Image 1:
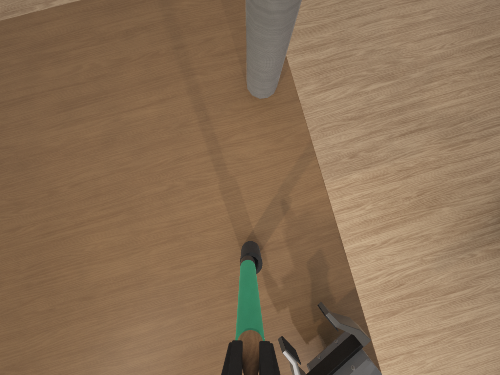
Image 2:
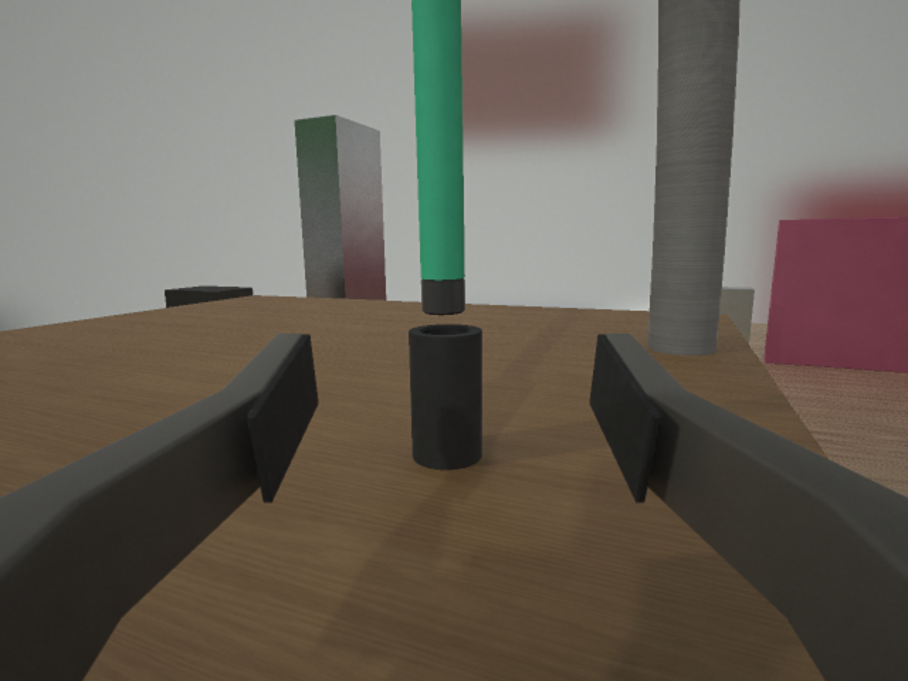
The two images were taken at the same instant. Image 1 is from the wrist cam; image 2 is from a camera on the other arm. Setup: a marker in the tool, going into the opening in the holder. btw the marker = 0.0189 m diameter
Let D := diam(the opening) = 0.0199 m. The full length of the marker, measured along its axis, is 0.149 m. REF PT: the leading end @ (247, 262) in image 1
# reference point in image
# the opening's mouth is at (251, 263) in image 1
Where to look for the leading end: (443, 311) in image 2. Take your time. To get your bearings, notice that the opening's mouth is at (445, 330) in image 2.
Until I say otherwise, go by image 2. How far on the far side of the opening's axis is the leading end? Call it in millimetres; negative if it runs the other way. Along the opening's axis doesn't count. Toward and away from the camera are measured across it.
6.7
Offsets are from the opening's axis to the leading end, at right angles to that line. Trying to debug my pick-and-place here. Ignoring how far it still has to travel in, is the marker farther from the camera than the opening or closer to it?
Farther
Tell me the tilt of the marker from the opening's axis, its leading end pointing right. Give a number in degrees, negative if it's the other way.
0.4
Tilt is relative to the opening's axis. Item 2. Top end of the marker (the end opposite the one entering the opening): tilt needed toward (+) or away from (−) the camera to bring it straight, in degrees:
-1.5°
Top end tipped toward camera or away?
toward
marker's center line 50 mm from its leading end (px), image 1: (248, 282)
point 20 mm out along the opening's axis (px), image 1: (251, 270)
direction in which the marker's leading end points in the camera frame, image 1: [-0.03, 0.01, 1.00]
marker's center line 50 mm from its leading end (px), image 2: (440, 191)
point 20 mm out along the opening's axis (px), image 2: (444, 282)
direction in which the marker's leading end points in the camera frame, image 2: [0.02, 0.97, 0.22]
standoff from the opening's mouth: 6.8 mm
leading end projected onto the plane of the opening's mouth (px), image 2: (444, 327)
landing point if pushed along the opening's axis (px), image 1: (247, 260)
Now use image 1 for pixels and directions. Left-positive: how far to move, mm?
-4.6 mm
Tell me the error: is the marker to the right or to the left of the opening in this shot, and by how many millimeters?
To the left, 4.6 millimeters
